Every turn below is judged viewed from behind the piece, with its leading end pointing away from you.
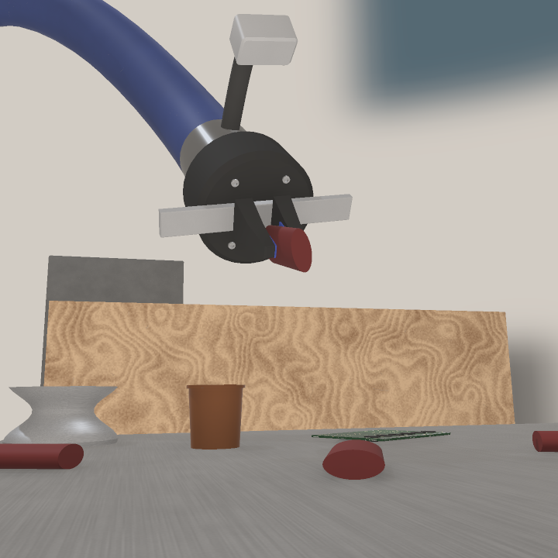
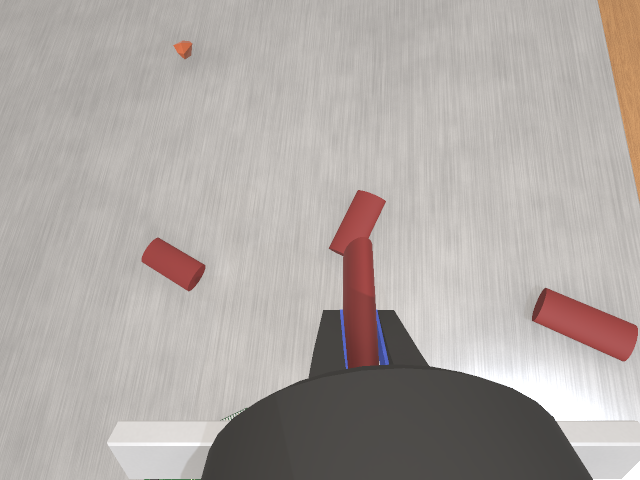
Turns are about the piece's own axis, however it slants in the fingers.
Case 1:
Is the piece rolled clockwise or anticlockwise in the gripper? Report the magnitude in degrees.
Clockwise, 7.0°
